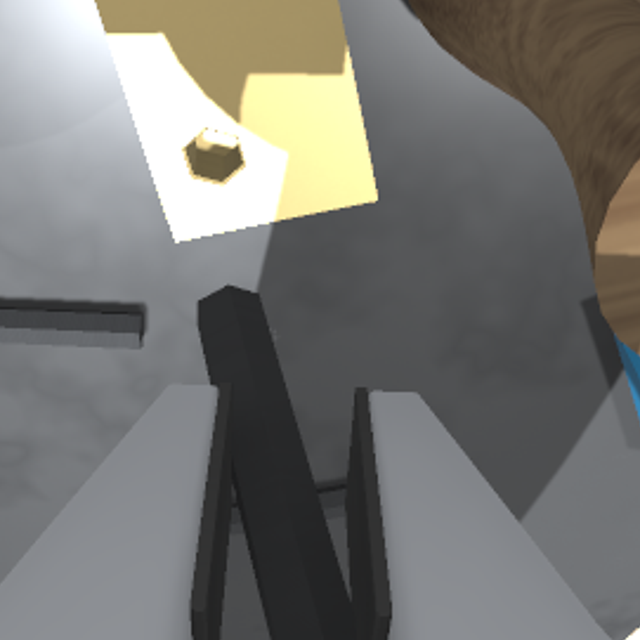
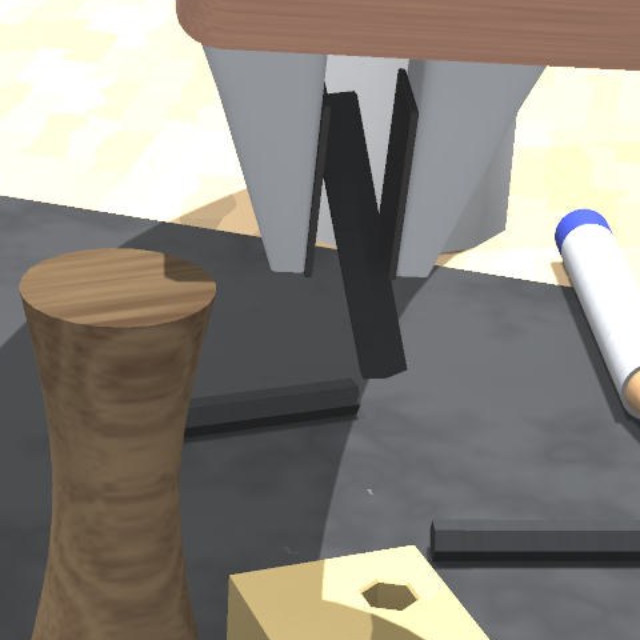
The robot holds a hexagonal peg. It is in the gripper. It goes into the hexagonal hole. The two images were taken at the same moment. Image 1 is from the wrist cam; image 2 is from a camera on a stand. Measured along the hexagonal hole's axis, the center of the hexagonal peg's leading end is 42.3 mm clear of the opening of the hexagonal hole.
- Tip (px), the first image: (228, 310)
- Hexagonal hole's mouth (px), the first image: (214, 157)
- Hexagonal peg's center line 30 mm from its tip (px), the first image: (288, 542)
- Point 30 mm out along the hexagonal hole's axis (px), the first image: (200, 262)
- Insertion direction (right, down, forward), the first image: [-0.05, -0.61, 0.79]
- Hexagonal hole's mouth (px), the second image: (389, 594)
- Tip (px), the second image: (383, 370)
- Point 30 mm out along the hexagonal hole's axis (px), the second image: (401, 435)
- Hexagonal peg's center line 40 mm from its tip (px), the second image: (337, 121)
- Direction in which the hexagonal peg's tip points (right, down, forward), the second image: [0.17, 0.94, 0.29]
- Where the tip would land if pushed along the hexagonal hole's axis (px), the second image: (367, 600)
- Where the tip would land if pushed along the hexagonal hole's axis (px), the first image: (239, 148)

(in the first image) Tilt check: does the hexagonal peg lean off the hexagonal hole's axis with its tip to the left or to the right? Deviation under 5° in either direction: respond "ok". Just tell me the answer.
Left

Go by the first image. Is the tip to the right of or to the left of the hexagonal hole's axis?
Right

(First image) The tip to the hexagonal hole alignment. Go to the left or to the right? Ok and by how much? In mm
Left, 3.8 mm

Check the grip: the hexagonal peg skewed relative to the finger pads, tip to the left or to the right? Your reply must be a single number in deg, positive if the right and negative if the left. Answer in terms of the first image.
-14.4

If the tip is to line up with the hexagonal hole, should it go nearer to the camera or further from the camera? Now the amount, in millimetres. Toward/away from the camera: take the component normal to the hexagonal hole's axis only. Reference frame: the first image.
Further, 2.0 mm

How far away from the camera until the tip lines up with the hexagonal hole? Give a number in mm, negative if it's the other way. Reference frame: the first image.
2.0

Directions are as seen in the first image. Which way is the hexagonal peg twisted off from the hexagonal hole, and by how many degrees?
Clockwise, 14.8°

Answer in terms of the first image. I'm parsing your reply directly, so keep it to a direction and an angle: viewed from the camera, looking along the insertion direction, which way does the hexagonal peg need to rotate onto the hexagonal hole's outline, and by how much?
counterclockwise 14.8°

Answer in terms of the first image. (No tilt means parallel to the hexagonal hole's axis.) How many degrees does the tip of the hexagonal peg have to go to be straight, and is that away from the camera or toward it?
9.1°, away from the camera

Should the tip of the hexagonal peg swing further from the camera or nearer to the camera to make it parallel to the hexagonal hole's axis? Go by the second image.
Further

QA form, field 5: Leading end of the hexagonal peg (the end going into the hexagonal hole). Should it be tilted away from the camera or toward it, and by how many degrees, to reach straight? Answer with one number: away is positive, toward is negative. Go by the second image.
8.0°

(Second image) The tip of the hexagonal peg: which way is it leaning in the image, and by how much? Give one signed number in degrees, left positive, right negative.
-14.0°
